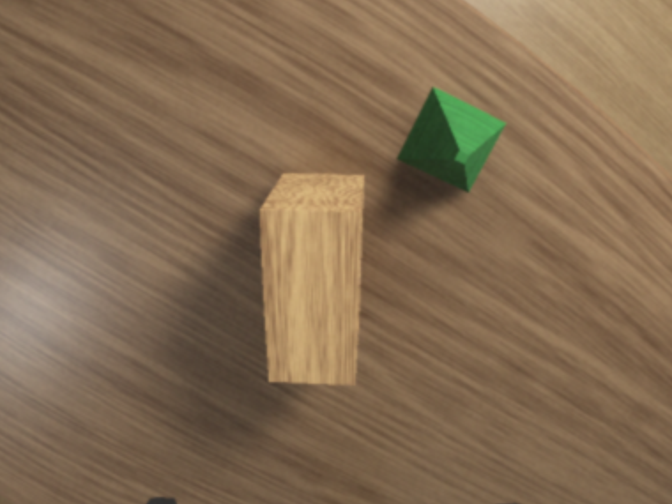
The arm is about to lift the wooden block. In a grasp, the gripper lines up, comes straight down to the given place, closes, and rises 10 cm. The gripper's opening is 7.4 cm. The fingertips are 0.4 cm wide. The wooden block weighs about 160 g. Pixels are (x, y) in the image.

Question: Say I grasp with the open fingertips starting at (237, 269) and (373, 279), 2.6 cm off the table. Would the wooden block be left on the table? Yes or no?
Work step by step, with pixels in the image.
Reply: Way in: clear.
The fingers overlap it by 4.1 cm from their tips.
Width at the pads: 4.4 cm
Once gripped, the pads press on it head-on.
Weight: about 160 g
Center of mass: (317, 274), 0.4 cm horizontally from the middle of where it's gripped
The pads can hold that.
Answer: No
